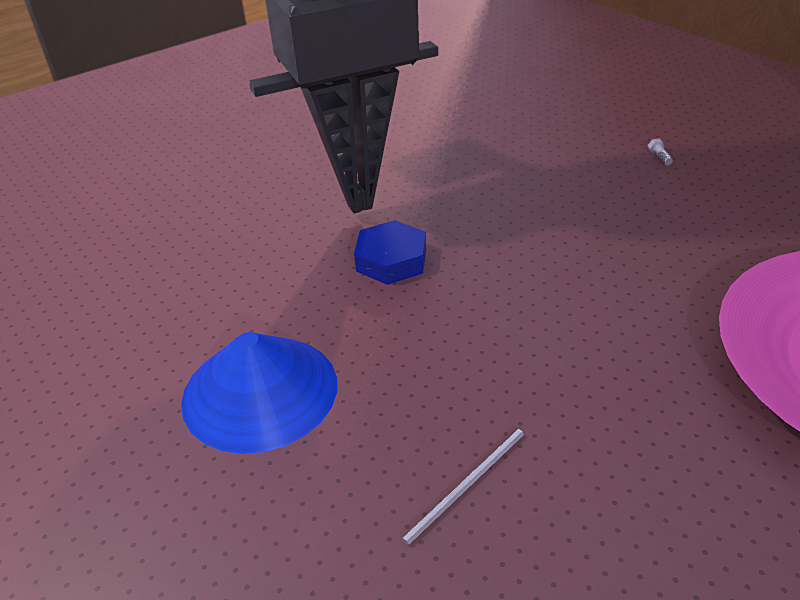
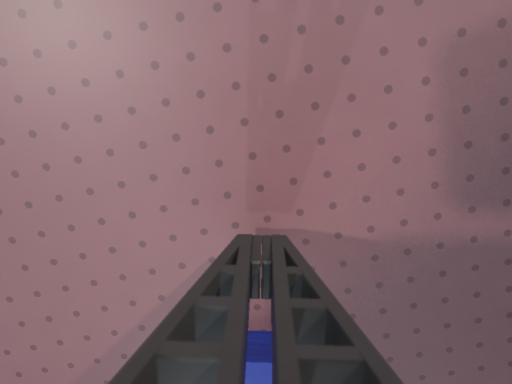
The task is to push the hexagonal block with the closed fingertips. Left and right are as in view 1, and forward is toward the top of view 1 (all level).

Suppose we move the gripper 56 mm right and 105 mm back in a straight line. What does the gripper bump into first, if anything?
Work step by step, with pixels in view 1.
Path of the gripper's tip: [360, 207] to [455, 312]
Height above the table: 8 mm to 8 mm
After 27 mm, a finger hits the hexagonal block at [385, 223].
Answer: The hexagonal block
